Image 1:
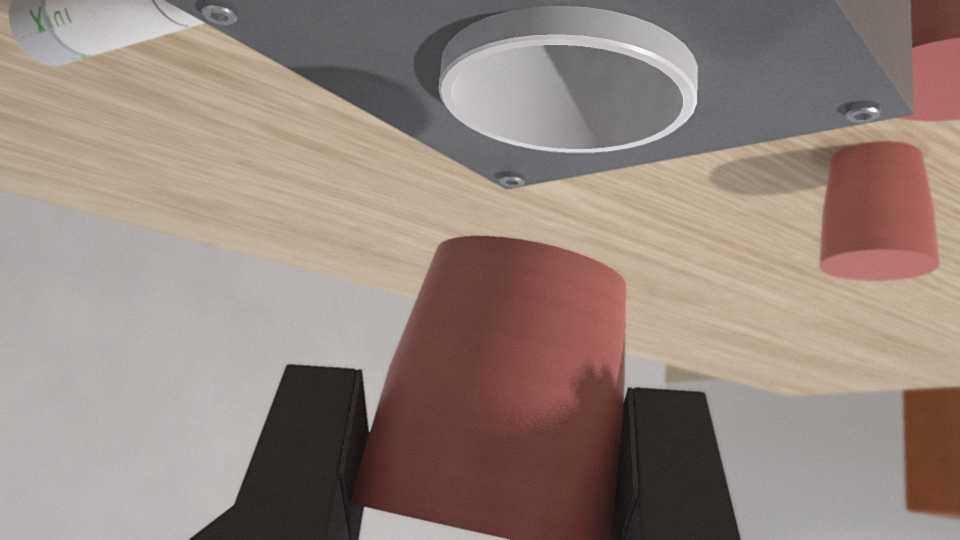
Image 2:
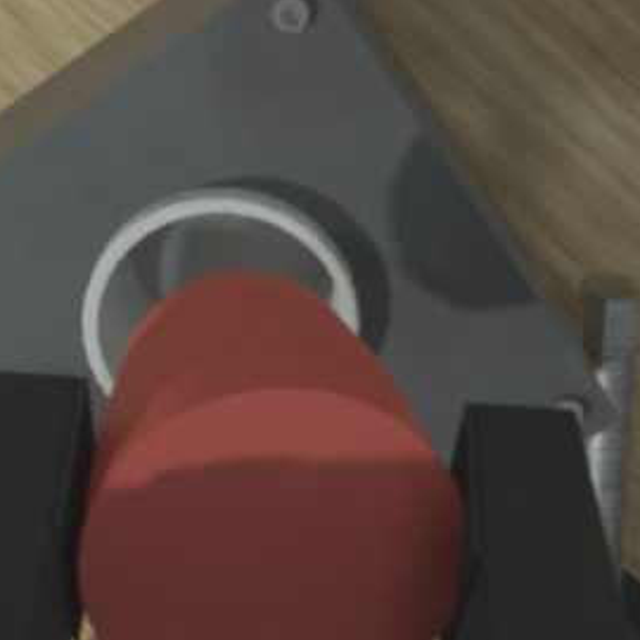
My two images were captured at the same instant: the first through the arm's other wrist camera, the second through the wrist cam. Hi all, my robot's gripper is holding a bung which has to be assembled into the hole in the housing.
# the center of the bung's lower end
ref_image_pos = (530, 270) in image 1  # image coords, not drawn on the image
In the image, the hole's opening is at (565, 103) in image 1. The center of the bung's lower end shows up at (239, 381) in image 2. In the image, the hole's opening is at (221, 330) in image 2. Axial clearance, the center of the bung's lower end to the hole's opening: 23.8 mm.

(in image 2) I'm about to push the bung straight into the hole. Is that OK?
Not yet. Tilt the bung's tail end 7 degrees to the left, pivoting on its leading end. Move the bung 0.28 cm to the left and 0.45 cm away from the viewer. Then push it straight in.
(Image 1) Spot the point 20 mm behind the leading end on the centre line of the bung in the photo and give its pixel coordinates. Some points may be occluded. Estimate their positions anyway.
(501, 409)
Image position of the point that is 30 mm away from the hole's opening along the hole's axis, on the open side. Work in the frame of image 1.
(549, 307)
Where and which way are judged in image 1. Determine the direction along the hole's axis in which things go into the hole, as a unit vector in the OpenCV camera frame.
[0.10, -0.96, 0.26]
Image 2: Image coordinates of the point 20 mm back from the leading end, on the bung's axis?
(257, 471)
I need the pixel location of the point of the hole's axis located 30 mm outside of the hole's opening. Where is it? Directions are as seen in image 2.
(210, 440)
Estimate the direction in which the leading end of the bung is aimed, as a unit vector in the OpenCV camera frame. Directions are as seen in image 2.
[-0.09, -0.34, 0.93]
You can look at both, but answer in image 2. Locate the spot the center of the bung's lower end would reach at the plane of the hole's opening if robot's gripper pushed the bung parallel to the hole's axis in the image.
(244, 300)
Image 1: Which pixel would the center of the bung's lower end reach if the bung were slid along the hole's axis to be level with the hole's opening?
(543, 114)
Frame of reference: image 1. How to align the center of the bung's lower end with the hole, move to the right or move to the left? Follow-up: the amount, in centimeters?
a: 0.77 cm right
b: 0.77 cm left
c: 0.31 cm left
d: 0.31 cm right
d
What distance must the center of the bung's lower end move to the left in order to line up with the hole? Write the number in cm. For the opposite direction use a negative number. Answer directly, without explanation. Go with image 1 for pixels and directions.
-0.31
